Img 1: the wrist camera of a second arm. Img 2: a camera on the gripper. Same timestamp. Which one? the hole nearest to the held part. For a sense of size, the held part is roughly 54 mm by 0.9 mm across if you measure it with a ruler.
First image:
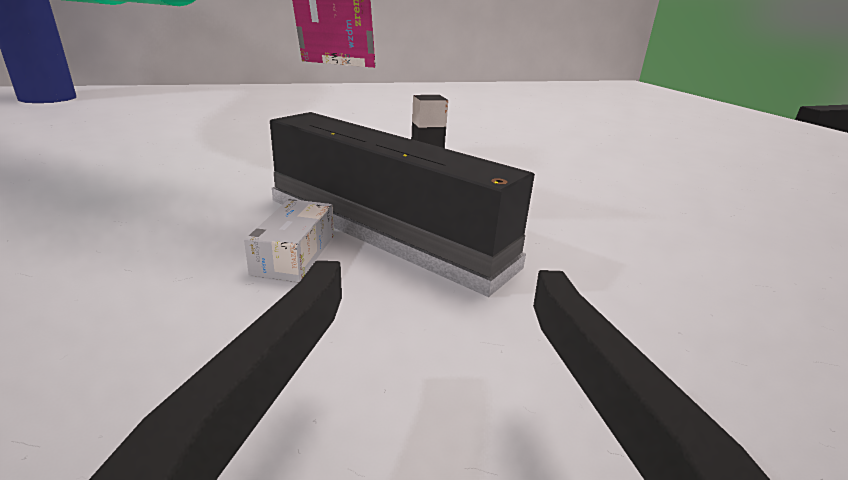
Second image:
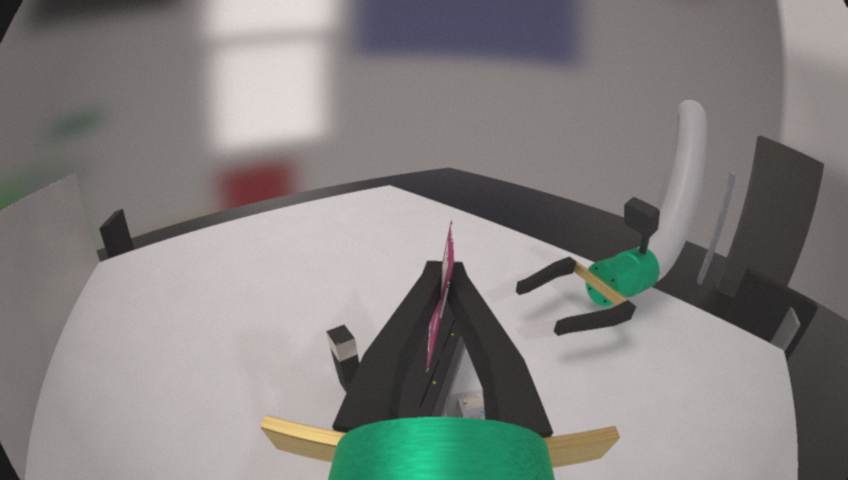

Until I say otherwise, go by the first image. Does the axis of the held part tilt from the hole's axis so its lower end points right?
Yes

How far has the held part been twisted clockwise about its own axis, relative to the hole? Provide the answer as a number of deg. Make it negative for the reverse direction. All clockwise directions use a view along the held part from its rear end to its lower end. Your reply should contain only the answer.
-15

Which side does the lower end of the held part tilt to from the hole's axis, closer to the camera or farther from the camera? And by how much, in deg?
Farther, 6°

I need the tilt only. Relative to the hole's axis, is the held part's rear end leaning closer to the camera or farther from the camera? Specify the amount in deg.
Closer, 6°

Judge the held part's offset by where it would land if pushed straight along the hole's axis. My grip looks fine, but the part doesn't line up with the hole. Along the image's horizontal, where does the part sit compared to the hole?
To the right of it.

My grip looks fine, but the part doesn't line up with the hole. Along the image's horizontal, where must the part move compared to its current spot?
To the left of it.
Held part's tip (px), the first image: (337, 64)
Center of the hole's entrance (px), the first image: (336, 133)
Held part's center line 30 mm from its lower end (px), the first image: (331, 12)
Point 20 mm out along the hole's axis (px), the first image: (335, 103)
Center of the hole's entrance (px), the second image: (430, 381)
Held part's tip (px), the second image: (429, 343)
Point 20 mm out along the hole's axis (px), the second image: (430, 366)
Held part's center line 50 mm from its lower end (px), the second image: (441, 289)
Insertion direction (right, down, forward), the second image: [-0.03, 0.91, 0.42]
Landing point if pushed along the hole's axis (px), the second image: (427, 380)
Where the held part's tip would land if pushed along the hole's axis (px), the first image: (339, 132)
